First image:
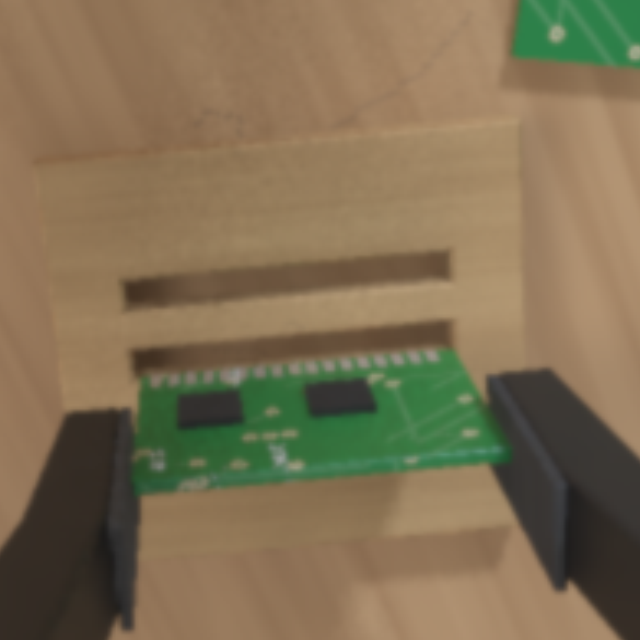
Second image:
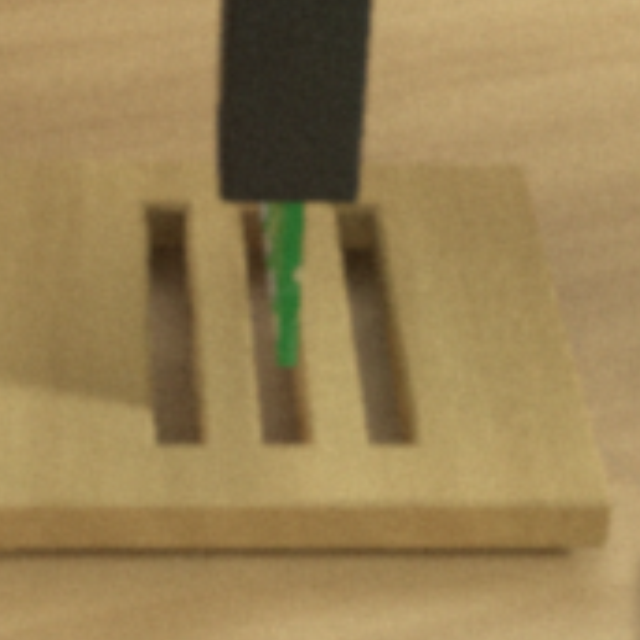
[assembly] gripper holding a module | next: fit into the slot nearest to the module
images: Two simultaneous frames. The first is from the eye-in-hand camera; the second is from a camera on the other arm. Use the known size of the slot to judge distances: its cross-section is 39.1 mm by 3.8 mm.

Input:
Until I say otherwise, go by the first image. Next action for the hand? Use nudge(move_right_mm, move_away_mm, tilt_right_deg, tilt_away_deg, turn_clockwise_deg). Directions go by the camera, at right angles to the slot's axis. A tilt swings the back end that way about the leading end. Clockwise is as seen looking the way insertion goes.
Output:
nudge(0.0, 0.0, 0, 0, 0)
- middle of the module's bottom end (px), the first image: (297, 368)
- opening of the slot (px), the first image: (293, 351)
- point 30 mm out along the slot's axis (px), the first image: (315, 443)
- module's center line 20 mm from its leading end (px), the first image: (312, 430)
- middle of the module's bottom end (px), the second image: (274, 251)
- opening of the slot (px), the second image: (272, 315)
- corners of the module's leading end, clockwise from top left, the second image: (254, 149), (272, 149), (297, 367), (277, 367)
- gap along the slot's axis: 6.4 mm
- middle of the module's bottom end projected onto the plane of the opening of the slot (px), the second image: (272, 315)
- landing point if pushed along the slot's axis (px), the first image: (293, 351)
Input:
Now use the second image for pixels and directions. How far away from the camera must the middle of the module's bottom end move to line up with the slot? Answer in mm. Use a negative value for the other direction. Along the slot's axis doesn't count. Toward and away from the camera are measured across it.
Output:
0.0
